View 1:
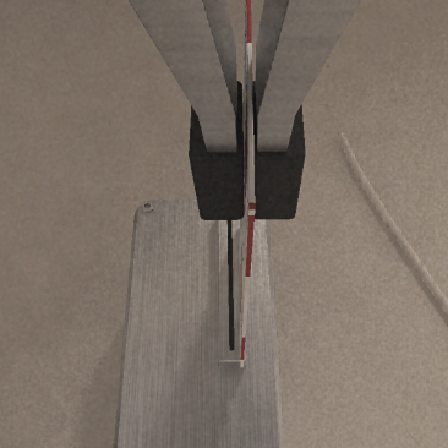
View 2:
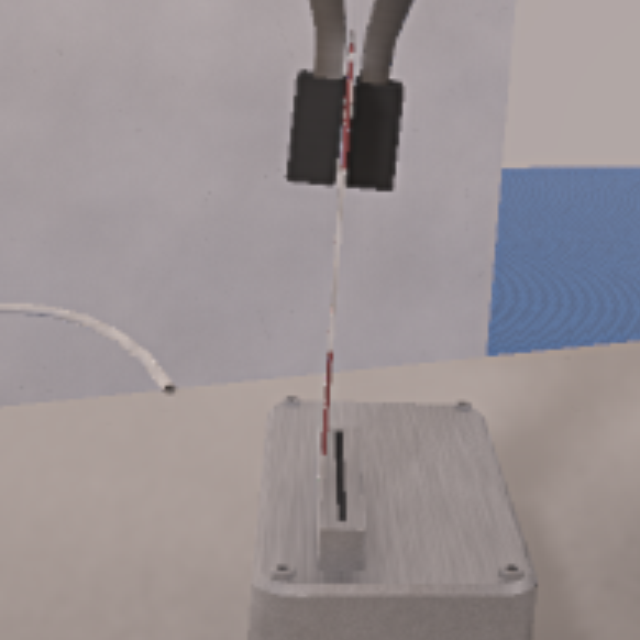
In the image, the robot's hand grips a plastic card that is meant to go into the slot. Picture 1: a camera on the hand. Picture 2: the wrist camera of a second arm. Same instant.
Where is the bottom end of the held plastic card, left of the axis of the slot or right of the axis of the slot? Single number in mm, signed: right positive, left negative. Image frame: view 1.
3.8
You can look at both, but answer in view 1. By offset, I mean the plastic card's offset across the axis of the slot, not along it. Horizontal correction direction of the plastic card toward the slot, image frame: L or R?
L
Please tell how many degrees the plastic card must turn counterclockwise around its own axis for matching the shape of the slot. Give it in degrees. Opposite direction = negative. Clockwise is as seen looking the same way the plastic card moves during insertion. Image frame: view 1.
1
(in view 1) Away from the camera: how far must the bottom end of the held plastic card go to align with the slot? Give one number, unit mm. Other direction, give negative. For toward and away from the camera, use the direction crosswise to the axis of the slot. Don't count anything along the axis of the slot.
6.4
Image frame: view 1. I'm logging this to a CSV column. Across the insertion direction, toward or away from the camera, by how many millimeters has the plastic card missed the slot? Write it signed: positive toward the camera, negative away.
6.4
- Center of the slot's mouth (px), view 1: (230, 273)
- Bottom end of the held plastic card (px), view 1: (241, 288)
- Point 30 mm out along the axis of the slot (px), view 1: (230, 226)
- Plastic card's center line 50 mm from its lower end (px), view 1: (244, 201)
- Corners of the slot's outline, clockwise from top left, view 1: (227, 209), (231, 209), (234, 348), (229, 348)
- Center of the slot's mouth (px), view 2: (340, 472)
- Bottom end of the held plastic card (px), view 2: (322, 454)
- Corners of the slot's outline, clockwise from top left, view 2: (334, 431), (342, 432), (347, 519), (337, 519)
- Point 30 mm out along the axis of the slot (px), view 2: (350, 329)
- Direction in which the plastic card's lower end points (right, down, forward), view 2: [-0.10, 0.99, 0.13]
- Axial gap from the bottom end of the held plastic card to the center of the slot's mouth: 1.6 mm
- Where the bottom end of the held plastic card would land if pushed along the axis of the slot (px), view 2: (322, 461)
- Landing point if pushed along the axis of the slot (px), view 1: (241, 290)
